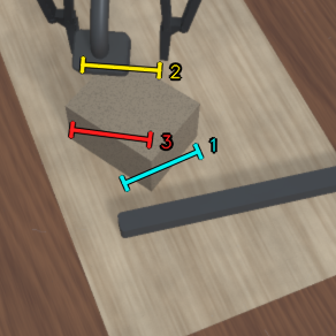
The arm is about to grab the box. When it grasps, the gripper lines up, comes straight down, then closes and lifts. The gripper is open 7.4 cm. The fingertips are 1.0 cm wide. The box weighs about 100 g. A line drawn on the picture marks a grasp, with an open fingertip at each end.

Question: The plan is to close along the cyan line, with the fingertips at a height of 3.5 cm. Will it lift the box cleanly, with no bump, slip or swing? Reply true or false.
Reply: false
